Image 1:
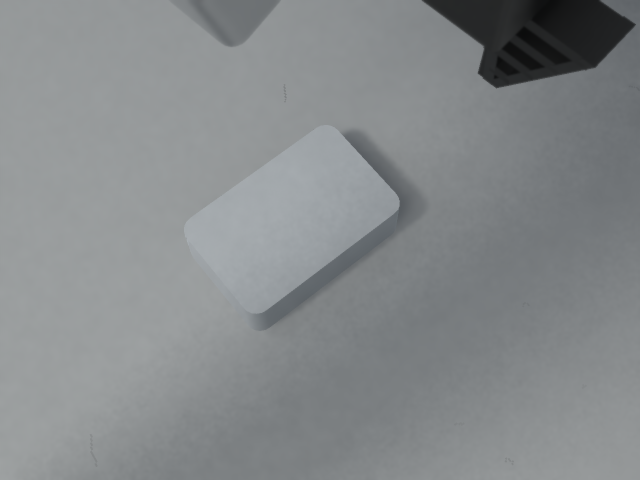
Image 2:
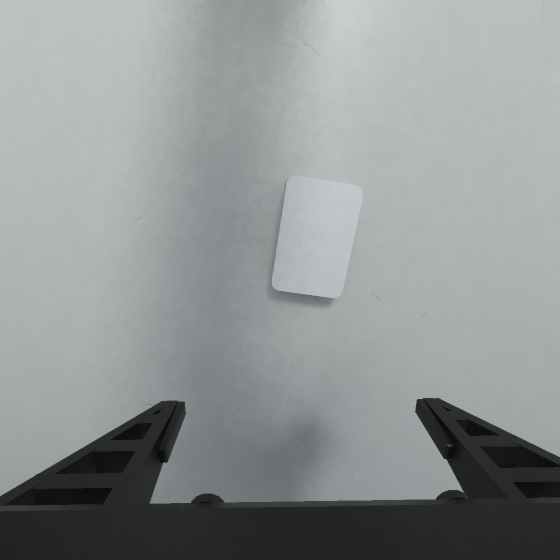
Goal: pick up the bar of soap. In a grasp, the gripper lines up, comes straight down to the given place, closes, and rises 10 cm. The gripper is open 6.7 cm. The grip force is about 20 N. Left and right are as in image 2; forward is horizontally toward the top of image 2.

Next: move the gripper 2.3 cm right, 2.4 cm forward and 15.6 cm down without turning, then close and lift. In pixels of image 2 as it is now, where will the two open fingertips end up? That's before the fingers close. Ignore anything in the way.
(269, 237) and (362, 236)

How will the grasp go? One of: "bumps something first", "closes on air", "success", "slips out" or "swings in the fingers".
success
